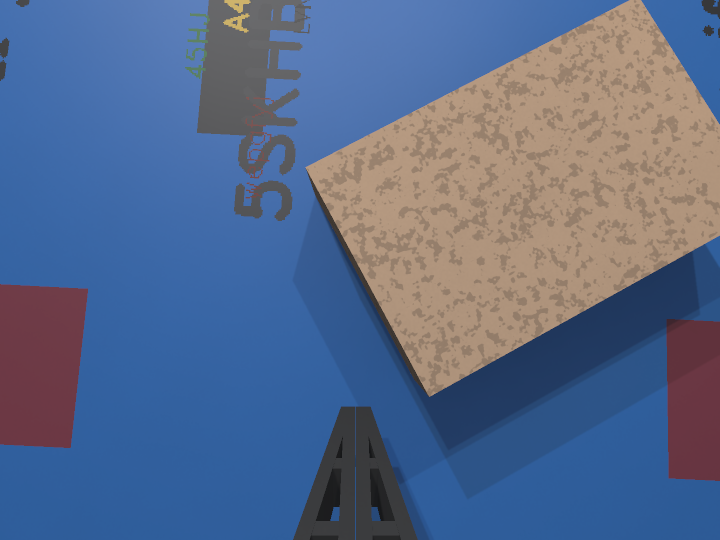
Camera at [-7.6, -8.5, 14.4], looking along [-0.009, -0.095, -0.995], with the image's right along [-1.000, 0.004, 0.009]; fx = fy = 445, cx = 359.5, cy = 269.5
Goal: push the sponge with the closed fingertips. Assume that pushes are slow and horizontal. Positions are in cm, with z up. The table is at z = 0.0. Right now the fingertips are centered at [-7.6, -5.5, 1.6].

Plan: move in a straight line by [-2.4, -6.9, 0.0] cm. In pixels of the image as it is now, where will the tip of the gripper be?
[435, 178]

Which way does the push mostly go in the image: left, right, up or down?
up

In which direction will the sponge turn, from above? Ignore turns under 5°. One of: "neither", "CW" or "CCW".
CW

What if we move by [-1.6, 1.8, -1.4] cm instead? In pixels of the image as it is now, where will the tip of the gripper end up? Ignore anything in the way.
[409, 468]

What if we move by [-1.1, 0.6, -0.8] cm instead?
[393, 436]
